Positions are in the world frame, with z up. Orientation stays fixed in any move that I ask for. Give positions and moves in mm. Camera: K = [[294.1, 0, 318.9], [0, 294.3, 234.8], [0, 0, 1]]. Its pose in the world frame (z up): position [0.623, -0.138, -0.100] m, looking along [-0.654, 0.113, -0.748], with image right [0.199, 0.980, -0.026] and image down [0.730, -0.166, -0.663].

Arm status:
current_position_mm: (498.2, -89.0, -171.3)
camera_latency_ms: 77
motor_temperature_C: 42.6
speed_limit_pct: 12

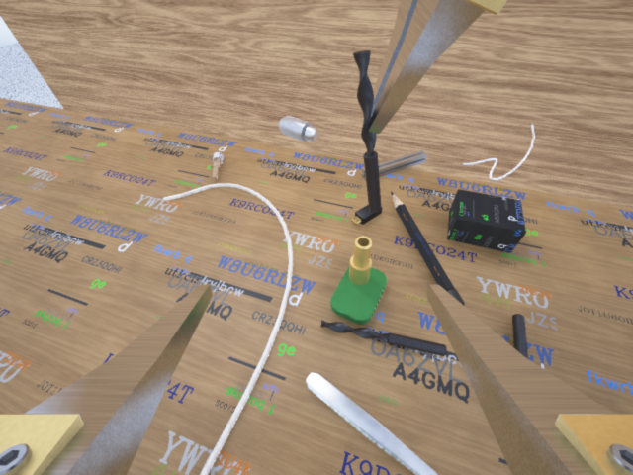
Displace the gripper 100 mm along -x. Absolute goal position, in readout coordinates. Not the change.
(398.2, -89.0, -171.3)
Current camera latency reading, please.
77 ms
